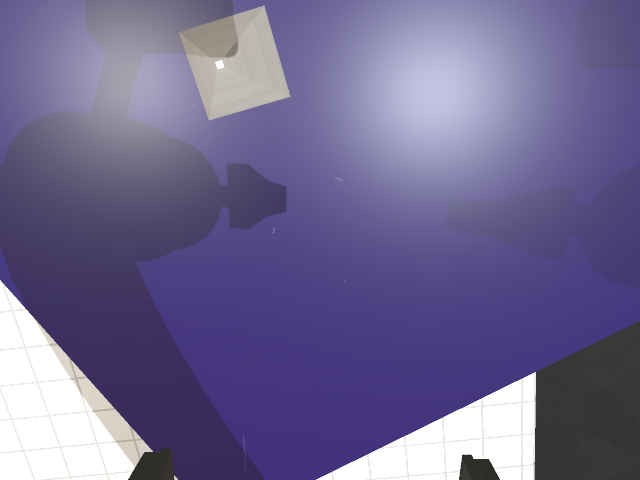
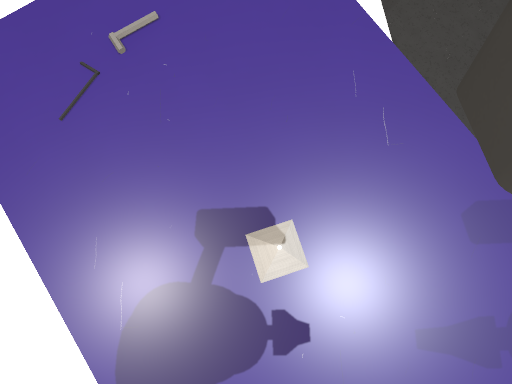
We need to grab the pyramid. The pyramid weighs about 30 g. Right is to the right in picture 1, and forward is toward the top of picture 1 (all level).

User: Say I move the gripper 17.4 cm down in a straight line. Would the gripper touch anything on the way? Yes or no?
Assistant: No
